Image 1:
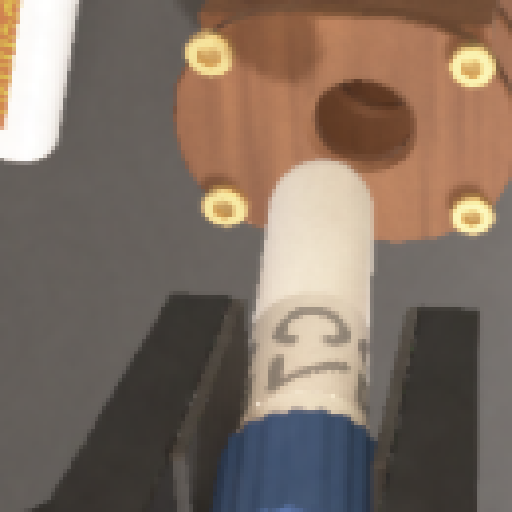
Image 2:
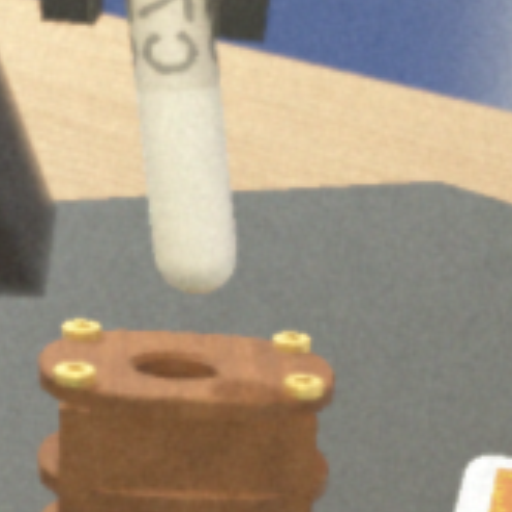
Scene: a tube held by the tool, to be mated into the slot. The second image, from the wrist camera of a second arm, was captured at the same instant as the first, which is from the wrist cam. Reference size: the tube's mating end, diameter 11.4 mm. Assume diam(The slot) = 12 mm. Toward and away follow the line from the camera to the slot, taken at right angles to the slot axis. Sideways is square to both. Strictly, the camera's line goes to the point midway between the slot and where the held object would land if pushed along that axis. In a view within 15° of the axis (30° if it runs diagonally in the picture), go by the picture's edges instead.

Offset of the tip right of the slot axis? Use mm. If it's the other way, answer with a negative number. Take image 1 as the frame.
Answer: -2.0
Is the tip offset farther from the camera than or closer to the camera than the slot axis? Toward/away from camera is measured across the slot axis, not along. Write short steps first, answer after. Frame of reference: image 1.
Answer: Image 1: tip at (323, 182), slot at (361, 125)
Image 2: tip at (199, 291), slot at (177, 365)
Let g be the gap along the axis, d the offset away from image 1's camera, and s the offset to the right in image 1
s ≈ -2.0 mm
In image 1 it looks 7.7 mm out along the axis: 0.52 g + 0.85 d + 0.01 s = 7.7
In image 2 it looks 10.5 mm out along the axis: 0.96 g + 0.28 d + 0.08 s = 10.5
Solving: g = 10.3 mm, d = 2.8 mm
Final answer: farther
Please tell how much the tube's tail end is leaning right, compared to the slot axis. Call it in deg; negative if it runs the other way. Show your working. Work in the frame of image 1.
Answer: Tip at (323, 182)
50 mm back along its center line: (298, 500)
If it were straight, that would be at (212, 493)
The difference has a component of 84.1 px right
At about 11.85 px/mm, that's 84.1 / 11.85 = 7.1 mm
Its tail end leans asin(7.1 / 50) = 8° that way, so its tip points left
Final answer: +8
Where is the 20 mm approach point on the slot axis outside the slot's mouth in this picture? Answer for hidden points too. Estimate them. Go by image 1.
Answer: (331, 215)
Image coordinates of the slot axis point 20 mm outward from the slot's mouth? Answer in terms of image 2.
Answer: (182, 225)
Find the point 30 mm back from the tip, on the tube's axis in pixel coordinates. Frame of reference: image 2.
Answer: (176, 72)
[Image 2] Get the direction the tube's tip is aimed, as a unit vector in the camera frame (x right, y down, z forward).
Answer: [0.03, 0.92, 0.39]
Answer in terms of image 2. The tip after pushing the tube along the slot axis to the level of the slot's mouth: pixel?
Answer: (196, 362)
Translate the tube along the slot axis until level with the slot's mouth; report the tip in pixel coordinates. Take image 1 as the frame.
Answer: (339, 138)
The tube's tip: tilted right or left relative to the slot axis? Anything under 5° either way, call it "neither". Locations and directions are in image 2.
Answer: right
